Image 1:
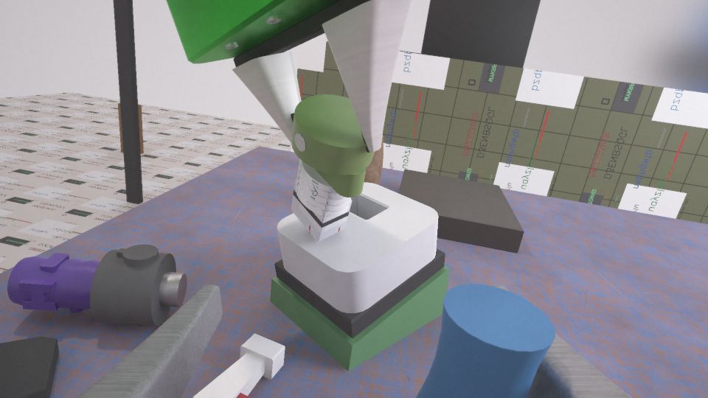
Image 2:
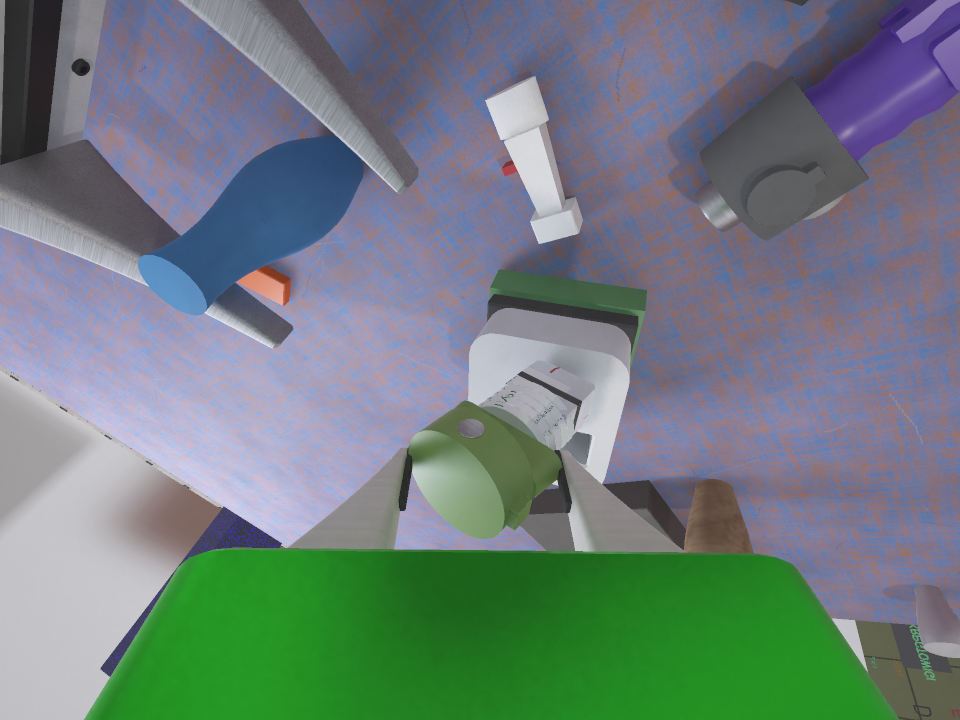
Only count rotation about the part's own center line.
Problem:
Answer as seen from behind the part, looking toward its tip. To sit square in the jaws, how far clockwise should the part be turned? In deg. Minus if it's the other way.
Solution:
-3.6

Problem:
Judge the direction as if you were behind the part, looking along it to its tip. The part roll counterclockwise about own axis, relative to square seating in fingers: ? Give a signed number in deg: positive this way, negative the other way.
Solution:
-3.6

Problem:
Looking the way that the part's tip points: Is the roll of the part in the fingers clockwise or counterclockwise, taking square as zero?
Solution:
clockwise

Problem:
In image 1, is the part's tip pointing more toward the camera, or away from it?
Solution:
away
